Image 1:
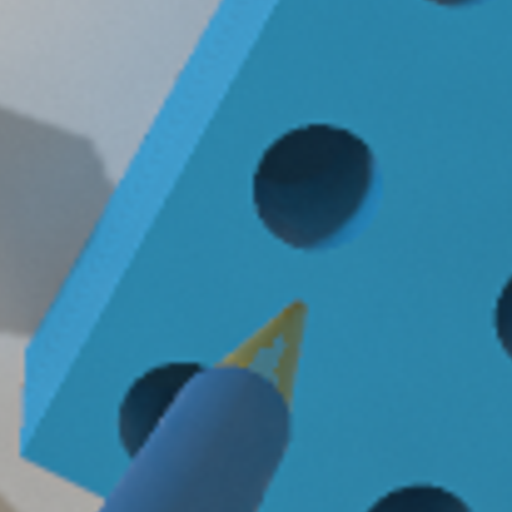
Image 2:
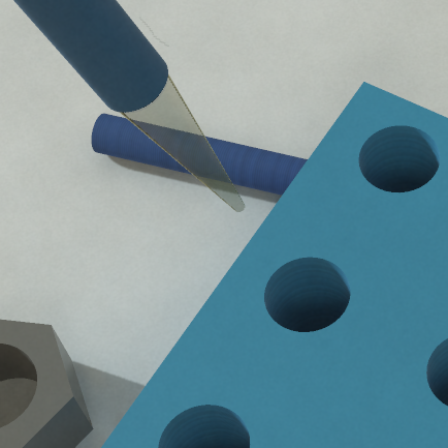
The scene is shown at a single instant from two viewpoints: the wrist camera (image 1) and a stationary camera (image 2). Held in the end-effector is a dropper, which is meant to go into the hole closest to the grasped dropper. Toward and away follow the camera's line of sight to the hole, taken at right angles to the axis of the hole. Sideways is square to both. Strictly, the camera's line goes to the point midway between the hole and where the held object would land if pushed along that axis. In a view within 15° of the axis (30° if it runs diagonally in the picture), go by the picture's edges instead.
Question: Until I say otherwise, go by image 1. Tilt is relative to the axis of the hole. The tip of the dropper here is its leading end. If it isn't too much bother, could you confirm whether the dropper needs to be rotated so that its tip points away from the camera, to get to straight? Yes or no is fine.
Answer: No
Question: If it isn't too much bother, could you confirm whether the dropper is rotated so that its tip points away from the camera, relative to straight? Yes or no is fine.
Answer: Yes
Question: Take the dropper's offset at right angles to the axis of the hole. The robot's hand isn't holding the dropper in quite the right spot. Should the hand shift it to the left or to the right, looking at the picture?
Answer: It should shift it to the right.
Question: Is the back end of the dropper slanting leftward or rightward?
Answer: It slants leftward.
